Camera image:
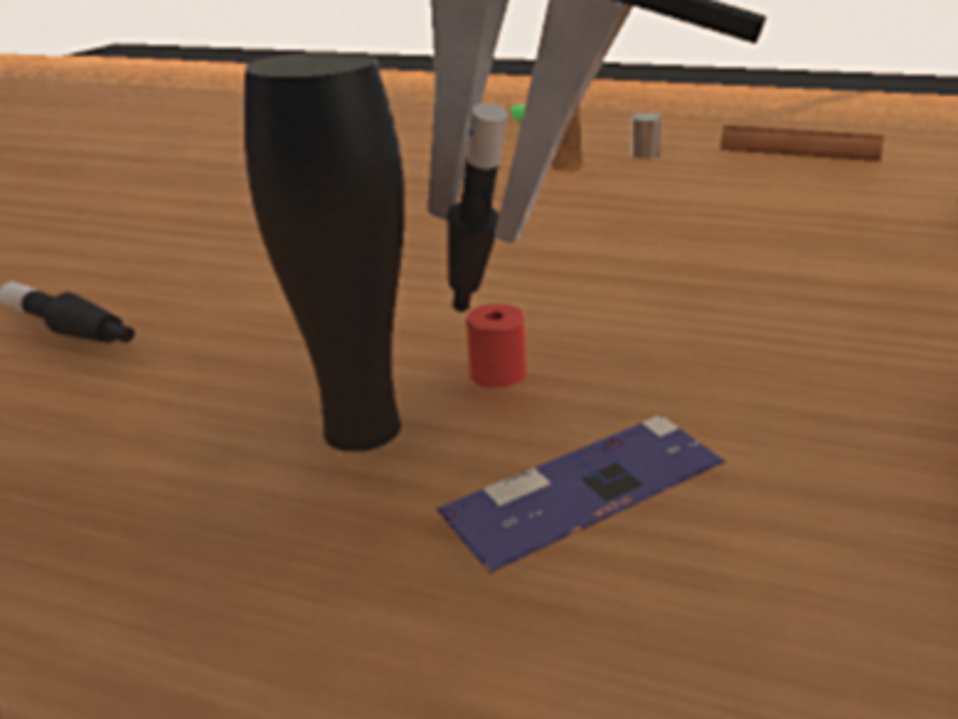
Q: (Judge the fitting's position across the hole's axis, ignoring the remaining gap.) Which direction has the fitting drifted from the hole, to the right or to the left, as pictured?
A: It has drifted to the left.

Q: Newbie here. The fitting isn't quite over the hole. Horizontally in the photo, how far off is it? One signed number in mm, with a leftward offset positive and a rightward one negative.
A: +10.9 mm

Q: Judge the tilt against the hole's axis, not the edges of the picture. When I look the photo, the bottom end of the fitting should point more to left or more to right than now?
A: right

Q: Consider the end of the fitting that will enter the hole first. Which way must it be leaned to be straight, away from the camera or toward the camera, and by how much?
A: Toward the camera, 16°
